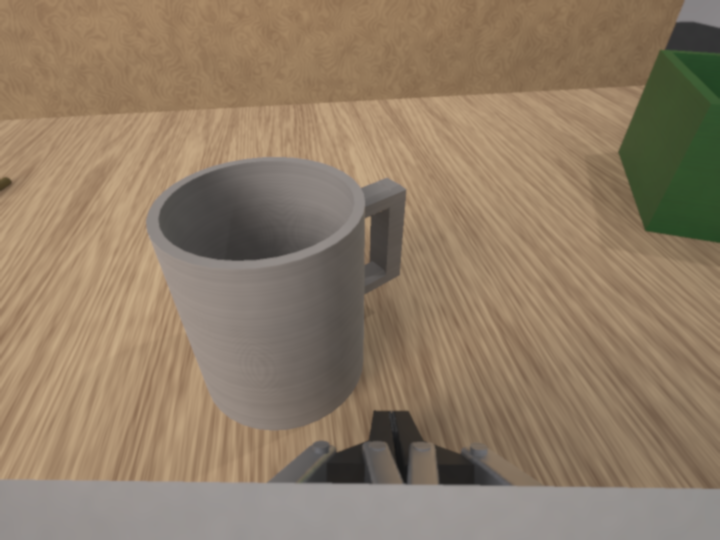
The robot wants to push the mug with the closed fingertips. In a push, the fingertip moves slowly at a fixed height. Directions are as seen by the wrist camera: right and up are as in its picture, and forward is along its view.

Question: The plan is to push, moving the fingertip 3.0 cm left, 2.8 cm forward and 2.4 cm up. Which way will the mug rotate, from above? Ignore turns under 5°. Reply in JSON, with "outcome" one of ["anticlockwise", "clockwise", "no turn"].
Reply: {"outcome": "no turn"}

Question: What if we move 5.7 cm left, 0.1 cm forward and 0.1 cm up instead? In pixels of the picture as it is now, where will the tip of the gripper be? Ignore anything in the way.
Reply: (228, 433)

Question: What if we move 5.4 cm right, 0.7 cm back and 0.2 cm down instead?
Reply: (556, 451)

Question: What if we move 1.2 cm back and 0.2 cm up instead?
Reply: (393, 445)
